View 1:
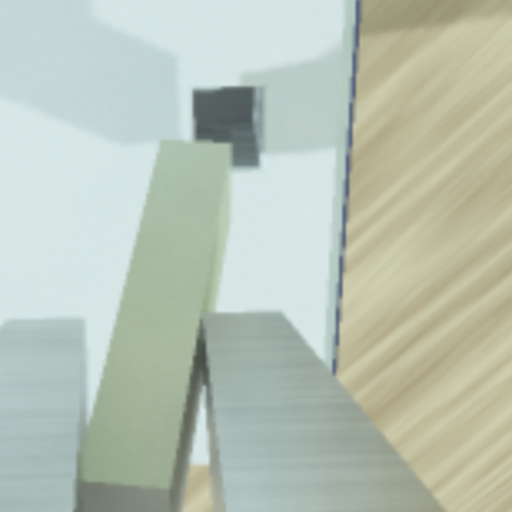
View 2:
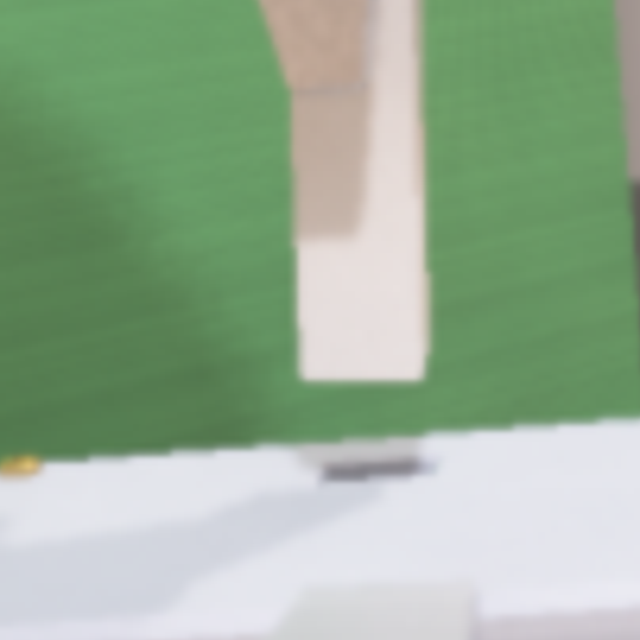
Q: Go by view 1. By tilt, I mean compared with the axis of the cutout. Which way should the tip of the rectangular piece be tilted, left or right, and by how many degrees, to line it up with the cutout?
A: Left, 10 degrees
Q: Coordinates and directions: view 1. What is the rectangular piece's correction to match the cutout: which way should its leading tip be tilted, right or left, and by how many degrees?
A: Left, 10 degrees
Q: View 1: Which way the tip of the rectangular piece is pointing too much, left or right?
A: It points too much to the right.
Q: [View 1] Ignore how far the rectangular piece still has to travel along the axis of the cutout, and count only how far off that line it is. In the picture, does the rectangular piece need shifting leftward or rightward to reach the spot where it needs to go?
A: It needs shifting rightward.
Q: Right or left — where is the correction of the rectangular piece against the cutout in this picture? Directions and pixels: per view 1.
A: Right
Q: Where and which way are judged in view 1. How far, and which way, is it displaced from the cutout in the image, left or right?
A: 4.3 mm left
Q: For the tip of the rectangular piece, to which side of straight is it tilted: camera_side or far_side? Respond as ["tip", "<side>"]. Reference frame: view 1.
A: ["tip", "camera_side"]
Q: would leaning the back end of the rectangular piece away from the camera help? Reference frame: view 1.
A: no
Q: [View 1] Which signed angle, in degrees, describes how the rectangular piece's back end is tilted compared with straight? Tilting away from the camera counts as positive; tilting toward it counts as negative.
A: +4°
